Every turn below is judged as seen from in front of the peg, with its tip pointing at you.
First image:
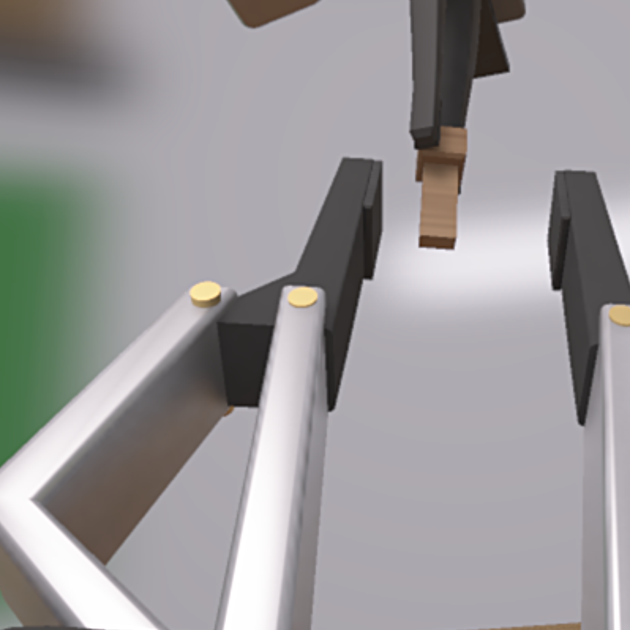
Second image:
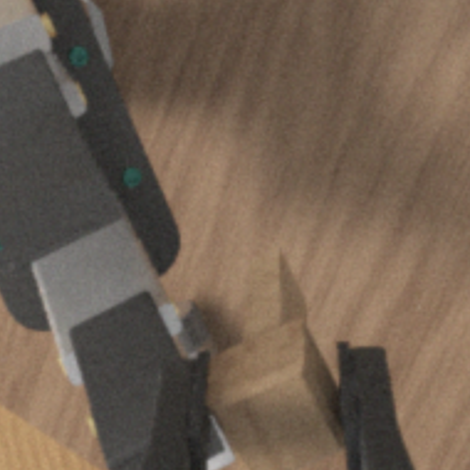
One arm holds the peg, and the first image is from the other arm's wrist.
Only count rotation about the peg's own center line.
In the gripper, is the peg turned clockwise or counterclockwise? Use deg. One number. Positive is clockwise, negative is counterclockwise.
22

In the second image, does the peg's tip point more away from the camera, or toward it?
away

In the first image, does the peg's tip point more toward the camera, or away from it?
toward
